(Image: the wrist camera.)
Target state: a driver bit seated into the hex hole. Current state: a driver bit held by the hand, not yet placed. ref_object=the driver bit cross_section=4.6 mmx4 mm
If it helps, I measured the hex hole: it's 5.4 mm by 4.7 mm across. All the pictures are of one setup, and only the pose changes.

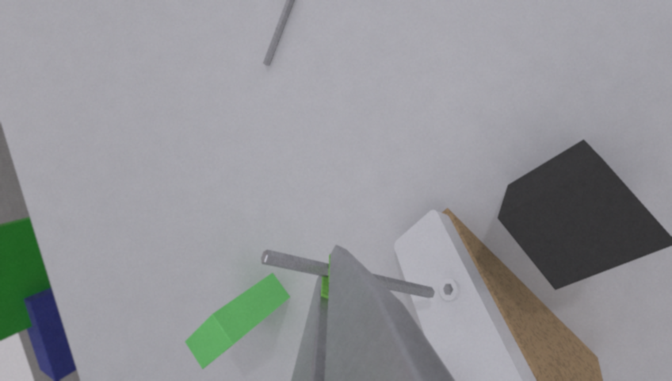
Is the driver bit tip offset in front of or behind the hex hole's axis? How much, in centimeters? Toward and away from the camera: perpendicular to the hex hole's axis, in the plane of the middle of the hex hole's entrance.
in front, 0.08 cm
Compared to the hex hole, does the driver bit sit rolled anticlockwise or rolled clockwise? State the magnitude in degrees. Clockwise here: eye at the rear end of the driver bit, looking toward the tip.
anticlockwise, 10°
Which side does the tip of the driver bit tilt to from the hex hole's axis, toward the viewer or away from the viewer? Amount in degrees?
0°
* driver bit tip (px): (430, 292)
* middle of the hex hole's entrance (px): (448, 289)

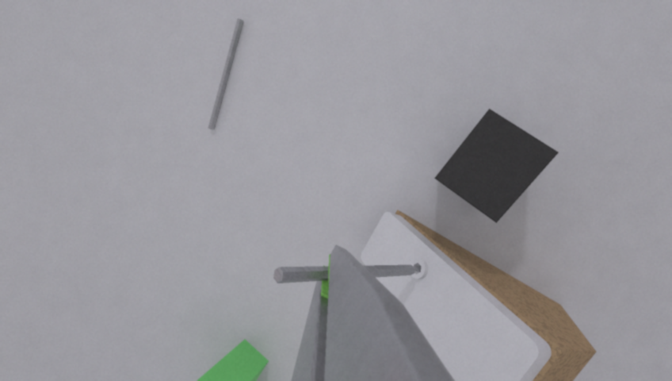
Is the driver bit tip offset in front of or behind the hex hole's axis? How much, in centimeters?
in front, 0.26 cm
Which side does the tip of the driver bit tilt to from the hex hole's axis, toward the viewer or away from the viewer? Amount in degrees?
away, 12°
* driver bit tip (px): (411, 270)
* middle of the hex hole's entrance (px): (417, 268)

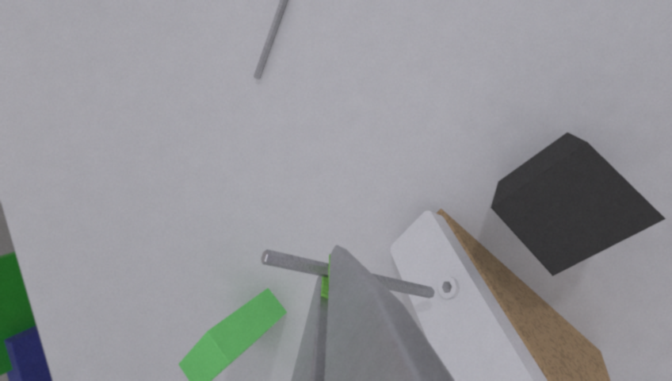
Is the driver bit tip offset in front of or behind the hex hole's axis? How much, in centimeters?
in front, 0.03 cm
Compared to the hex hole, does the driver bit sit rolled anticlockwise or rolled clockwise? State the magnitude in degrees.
anticlockwise, 10°
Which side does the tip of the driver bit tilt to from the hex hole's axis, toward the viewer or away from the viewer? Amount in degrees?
0°
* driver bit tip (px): (430, 292)
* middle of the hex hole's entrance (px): (446, 287)

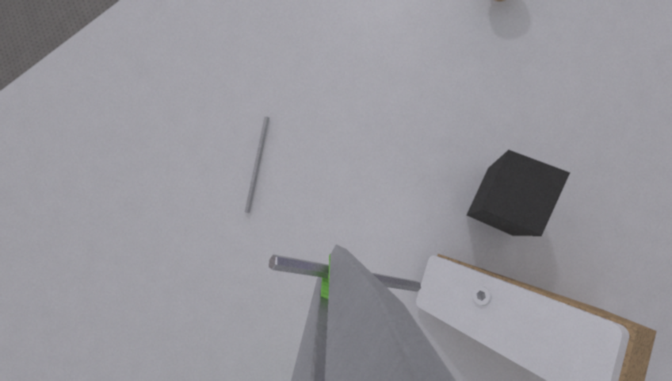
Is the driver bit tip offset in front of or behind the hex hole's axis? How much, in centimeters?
in front, 0.07 cm
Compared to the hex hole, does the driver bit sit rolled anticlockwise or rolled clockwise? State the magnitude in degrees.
anticlockwise, 1°
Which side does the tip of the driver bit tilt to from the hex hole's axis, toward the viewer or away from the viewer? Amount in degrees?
away, 6°
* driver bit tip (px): (417, 286)
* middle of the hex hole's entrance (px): (481, 295)

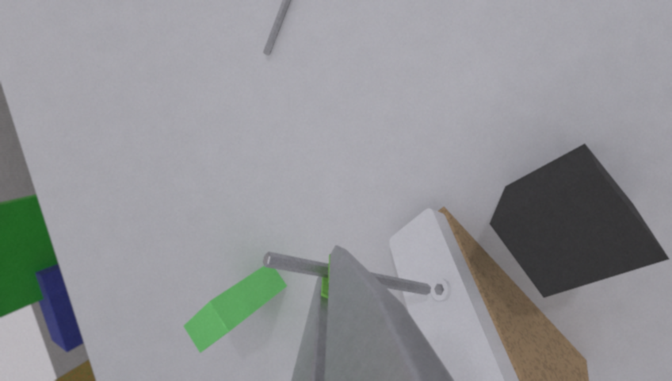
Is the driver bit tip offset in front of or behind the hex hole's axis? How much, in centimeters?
in front, 0.08 cm
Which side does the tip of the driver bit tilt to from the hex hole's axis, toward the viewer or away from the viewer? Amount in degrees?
away, 3°
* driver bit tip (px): (427, 289)
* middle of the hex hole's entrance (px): (439, 289)

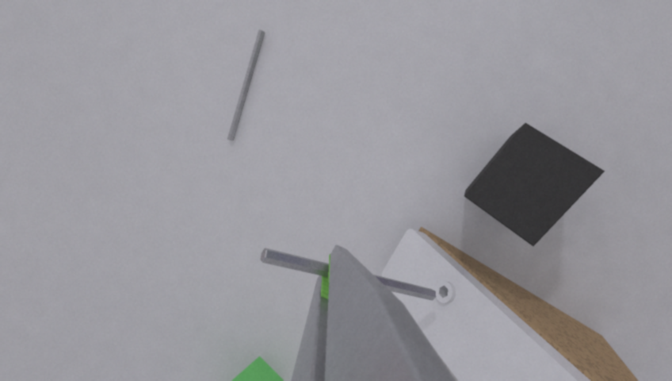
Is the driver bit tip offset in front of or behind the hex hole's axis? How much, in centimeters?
in front, 0.38 cm
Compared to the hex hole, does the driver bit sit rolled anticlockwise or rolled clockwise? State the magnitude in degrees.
anticlockwise, 18°
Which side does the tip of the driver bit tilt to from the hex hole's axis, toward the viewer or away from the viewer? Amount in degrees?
toward, 1°
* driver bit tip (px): (432, 294)
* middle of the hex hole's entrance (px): (443, 291)
